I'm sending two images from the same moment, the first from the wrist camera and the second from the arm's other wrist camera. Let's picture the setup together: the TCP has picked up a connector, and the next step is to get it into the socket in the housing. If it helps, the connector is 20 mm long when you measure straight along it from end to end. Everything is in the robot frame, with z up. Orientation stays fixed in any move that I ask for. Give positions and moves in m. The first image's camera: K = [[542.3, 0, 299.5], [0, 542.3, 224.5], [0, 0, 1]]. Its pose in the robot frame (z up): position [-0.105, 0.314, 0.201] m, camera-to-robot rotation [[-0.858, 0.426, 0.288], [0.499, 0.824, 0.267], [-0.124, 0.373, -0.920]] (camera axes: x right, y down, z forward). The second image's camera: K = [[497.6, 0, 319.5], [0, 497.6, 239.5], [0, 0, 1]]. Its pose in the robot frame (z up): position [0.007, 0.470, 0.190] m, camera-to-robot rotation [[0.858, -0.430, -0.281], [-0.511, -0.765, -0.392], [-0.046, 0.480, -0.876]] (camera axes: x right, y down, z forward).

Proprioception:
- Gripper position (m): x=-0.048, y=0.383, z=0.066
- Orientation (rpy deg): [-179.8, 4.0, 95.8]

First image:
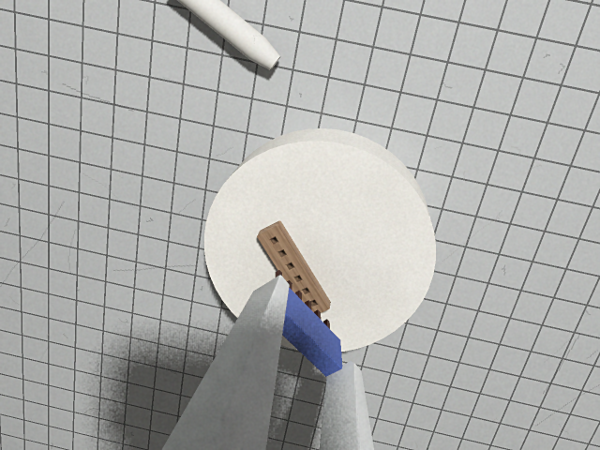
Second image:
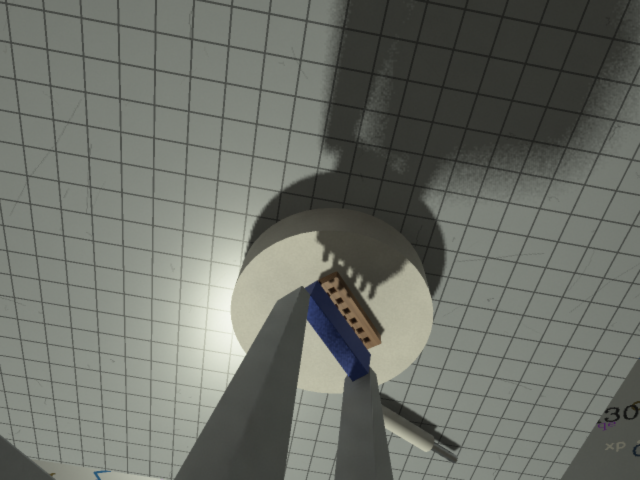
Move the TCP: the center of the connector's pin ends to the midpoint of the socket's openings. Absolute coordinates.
x=-0.048, y=0.376, z=0.061
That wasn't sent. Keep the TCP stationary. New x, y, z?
x=-0.048, y=0.383, z=0.066
